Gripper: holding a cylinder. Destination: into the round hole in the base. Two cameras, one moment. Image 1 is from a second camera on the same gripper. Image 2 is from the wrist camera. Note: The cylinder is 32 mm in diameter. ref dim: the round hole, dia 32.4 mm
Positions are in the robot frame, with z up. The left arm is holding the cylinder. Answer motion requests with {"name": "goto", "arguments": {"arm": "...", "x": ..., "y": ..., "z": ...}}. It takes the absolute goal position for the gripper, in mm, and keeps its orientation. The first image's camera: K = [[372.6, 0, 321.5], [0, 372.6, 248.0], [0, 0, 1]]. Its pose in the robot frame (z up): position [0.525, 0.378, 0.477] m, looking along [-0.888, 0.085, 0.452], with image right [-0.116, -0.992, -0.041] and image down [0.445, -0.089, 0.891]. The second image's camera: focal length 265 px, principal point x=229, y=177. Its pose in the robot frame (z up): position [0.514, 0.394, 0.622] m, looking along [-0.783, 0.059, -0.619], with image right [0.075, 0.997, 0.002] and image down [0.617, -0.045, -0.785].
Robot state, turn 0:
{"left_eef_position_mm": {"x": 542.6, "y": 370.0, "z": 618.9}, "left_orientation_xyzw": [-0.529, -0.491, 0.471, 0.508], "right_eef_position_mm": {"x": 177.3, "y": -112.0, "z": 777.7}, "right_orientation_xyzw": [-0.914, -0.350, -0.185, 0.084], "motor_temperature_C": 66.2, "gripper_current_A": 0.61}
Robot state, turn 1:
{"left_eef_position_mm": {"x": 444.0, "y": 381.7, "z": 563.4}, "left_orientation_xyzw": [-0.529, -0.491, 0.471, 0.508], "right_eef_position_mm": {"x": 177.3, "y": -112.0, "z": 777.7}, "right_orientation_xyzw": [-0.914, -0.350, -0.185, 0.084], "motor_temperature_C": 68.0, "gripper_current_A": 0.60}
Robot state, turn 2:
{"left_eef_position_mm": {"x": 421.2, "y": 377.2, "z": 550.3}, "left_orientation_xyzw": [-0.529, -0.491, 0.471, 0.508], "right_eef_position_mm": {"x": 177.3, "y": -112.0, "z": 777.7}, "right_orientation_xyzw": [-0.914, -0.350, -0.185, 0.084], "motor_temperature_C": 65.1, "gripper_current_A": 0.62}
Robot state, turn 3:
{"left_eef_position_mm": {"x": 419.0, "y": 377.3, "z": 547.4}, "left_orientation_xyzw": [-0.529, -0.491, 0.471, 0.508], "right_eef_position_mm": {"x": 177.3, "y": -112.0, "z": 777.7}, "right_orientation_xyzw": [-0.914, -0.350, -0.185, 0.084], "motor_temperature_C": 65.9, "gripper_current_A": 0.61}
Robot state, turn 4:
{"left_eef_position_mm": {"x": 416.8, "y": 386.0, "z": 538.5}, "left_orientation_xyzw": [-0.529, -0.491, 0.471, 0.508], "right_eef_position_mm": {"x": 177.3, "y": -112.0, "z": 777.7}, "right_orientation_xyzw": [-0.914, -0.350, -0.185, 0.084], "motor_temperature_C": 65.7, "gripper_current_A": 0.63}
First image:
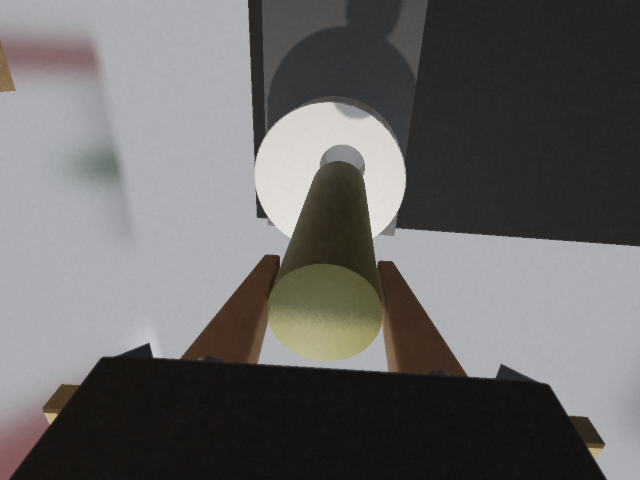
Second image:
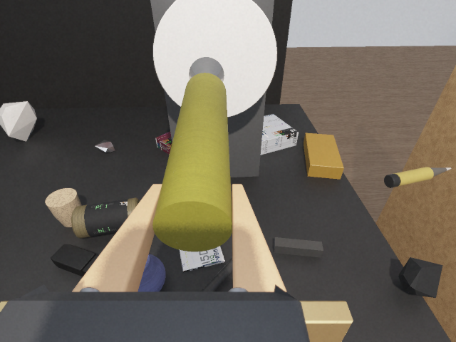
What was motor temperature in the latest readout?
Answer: 65.7 C
